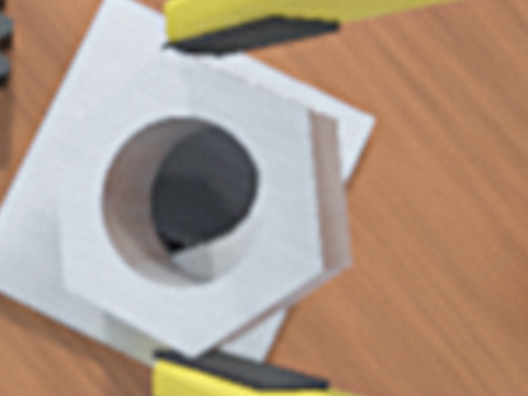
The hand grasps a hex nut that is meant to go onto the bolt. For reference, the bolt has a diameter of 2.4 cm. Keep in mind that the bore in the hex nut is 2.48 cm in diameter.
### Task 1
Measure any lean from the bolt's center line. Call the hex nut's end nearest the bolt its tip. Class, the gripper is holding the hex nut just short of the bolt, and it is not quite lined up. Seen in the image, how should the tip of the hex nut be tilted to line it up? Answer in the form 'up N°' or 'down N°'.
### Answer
down 5°
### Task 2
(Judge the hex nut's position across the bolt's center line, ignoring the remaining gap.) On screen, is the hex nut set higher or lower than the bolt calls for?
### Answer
lower
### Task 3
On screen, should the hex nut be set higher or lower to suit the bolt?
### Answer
higher
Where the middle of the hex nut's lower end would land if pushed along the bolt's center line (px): [208, 210]
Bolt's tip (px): [194, 175]
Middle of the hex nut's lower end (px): [222, 203]
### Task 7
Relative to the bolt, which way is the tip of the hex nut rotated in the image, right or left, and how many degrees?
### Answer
Right, 29 degrees
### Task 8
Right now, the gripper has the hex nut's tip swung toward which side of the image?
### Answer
Right
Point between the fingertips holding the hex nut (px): [186, 202]
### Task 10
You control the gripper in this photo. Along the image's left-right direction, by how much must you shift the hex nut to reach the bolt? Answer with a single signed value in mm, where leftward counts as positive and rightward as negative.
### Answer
+2.3 mm
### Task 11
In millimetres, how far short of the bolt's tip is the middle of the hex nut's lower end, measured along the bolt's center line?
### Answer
Hard to tell when looking along the axis: probably 1 to 21 mm. A look from the side would help.
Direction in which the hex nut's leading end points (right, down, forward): [0.47, 0.01, 0.88]
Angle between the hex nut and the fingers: 47°
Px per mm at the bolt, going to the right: 5.8
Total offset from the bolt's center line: 6.4 mm
